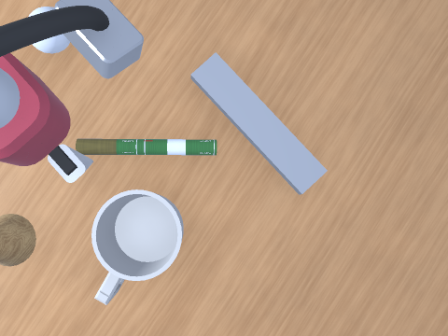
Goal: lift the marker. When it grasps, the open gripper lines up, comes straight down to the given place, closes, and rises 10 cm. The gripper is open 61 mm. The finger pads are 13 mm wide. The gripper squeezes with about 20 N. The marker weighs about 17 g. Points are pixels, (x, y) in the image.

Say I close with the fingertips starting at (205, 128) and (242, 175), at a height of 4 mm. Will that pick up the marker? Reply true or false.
false
